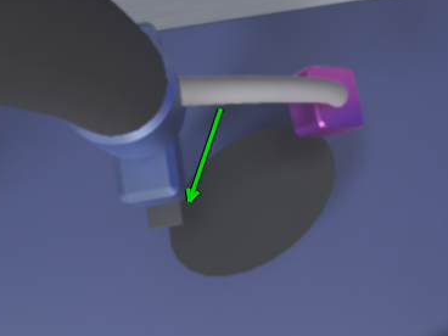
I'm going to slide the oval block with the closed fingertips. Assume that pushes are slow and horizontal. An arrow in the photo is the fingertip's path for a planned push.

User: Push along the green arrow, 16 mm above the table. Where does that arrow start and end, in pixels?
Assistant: From (220, 109) to (189, 200)

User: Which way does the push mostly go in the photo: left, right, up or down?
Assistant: down

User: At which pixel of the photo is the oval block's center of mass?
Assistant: (252, 201)

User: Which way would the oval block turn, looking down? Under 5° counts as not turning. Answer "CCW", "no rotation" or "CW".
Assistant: CCW
